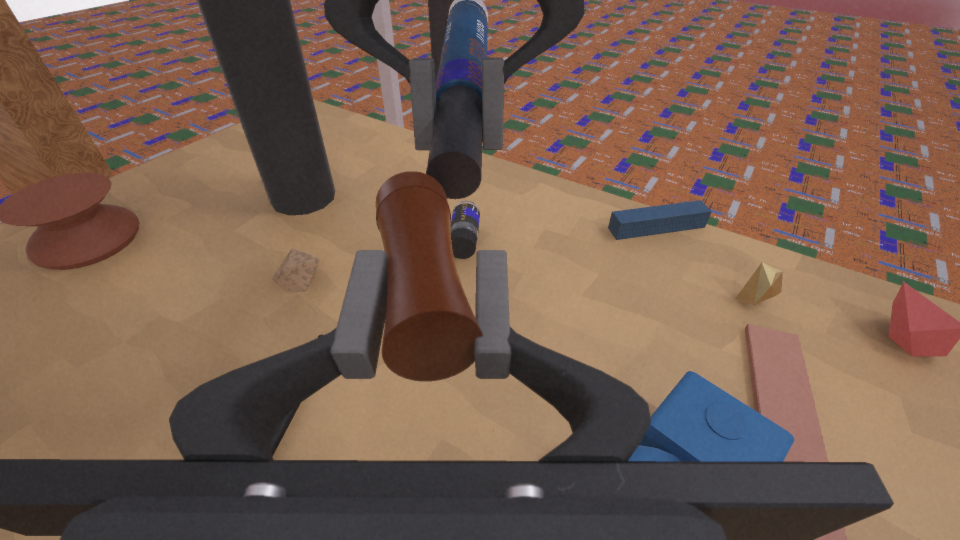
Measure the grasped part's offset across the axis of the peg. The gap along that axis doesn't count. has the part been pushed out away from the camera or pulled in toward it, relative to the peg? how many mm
pushed out away from the camera, 9.2 mm
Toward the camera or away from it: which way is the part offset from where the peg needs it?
Away
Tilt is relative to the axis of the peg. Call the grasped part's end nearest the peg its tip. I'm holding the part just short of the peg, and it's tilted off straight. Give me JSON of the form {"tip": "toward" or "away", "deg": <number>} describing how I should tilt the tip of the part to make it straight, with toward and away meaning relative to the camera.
{"tip": "toward", "deg": 9}
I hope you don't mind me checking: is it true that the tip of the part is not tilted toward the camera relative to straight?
Yes
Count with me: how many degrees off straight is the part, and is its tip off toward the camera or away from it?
9 degrees, away from the camera.
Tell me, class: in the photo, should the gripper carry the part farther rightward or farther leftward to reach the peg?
It should carry it farther rightward.
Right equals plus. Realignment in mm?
10.1 mm
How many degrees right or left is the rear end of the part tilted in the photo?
10° right.
